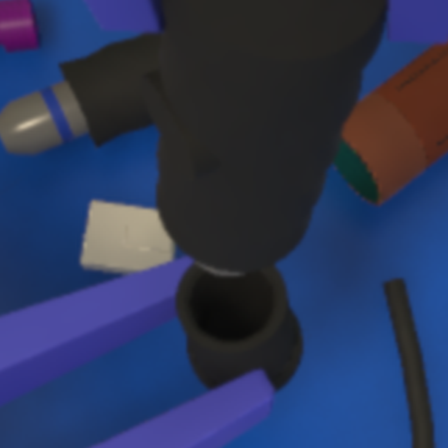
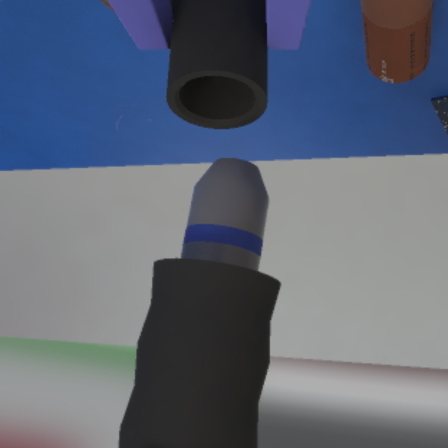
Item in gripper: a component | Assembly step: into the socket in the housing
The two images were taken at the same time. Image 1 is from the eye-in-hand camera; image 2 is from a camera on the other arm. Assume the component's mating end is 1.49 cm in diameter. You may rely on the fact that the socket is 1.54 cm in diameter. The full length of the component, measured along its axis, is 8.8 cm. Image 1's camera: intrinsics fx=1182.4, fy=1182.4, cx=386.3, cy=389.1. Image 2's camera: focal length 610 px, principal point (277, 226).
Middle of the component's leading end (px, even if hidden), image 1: (225, 244)
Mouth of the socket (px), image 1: (231, 299)
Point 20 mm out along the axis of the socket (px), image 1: (218, 256)
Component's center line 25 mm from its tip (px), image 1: (236, 190)
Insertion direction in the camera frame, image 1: [-0.02, 0.28, 0.96]
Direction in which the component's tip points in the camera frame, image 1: [-0.20, 0.21, 0.96]
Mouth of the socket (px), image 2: (217, 102)
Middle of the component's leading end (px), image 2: (236, 167)
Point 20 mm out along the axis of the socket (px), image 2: (213, 190)
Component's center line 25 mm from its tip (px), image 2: (215, 290)
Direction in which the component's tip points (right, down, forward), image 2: [0.14, -0.95, 0.27]
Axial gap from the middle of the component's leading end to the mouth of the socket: 13 mm
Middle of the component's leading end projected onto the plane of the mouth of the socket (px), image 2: (238, 109)
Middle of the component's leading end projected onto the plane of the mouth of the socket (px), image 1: (234, 273)
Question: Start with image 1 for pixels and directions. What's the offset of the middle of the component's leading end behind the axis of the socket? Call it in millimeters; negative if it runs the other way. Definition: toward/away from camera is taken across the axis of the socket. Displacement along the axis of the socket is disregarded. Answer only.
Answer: 5
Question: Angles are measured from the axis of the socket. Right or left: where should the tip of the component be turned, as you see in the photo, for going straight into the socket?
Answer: right
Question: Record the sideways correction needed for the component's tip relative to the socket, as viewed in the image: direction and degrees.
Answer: Right, 9°
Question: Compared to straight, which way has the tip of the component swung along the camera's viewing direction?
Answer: Away from the camera
